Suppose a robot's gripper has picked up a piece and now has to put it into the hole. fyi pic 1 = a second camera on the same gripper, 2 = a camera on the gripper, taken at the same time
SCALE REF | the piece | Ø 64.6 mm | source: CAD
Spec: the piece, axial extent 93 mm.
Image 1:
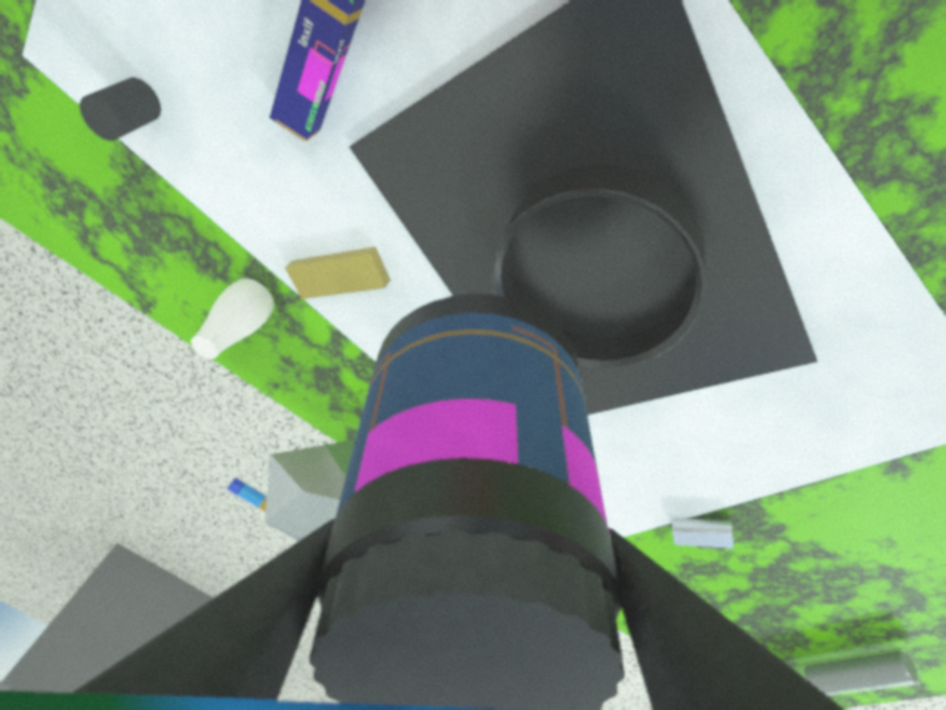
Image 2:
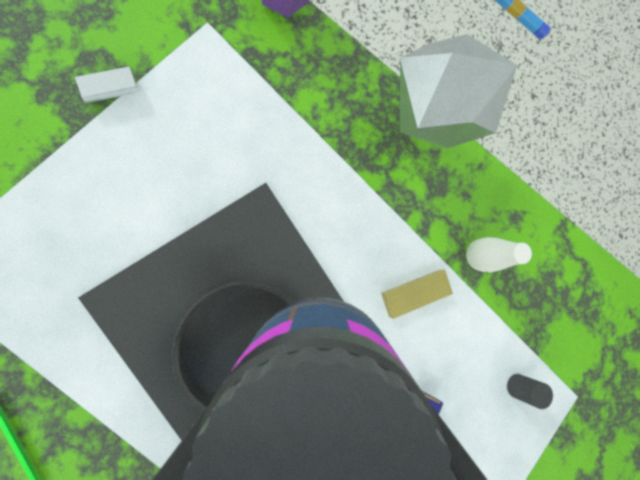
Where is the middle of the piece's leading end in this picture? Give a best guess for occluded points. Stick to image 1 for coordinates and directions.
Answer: (476, 376)
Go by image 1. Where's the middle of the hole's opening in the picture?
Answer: (593, 289)
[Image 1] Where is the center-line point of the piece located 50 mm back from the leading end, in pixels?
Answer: (472, 502)
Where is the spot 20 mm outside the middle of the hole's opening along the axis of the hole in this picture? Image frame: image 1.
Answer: (585, 320)
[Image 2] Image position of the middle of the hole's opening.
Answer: (245, 351)
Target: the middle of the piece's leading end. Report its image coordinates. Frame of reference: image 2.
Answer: (319, 367)
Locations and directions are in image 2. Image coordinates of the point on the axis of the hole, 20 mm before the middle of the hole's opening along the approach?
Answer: (247, 359)
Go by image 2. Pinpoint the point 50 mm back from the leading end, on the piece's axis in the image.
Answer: (319, 415)
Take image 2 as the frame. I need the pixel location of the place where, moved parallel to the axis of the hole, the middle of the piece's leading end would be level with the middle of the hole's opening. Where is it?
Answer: (296, 344)
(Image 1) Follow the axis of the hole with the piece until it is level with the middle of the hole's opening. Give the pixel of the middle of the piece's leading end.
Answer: (515, 282)
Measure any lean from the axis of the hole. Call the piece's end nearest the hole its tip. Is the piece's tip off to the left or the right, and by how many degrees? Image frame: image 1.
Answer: The left, 14°
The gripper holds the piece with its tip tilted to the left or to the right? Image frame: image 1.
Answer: The tip is tilted to the left.
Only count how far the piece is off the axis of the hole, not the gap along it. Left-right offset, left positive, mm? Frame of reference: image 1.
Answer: 28.9 mm
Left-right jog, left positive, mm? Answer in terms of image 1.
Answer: -28.9 mm
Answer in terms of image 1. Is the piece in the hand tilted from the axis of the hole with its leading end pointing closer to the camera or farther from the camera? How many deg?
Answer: farther, 6°
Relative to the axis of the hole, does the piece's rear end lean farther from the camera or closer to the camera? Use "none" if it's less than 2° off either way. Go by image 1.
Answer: closer
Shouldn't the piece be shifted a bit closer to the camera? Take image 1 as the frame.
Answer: Yes
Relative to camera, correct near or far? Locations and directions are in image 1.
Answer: Near
